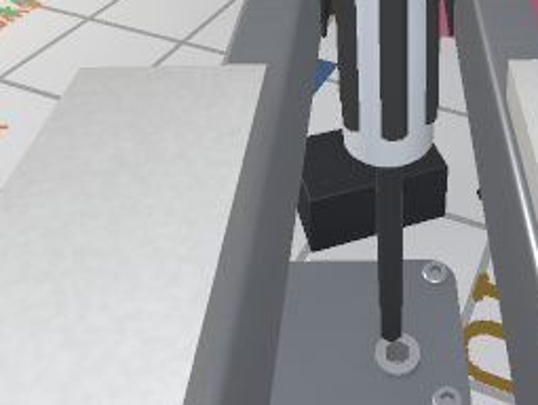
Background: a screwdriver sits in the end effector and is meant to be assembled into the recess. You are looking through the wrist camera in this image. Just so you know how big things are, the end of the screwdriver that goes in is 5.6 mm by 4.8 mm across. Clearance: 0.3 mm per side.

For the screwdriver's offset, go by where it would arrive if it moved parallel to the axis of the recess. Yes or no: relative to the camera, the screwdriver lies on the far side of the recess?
Yes
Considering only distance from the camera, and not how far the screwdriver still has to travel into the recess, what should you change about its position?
Move it closer to the camera
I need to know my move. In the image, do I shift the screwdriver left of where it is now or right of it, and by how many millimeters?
Right of it, 1.6 mm
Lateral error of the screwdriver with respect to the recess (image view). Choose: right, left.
Left
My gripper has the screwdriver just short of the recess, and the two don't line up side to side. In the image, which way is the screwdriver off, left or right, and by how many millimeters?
Left, 1.6 mm
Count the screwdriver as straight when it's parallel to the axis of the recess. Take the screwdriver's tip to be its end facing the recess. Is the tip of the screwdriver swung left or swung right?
It's swung right.
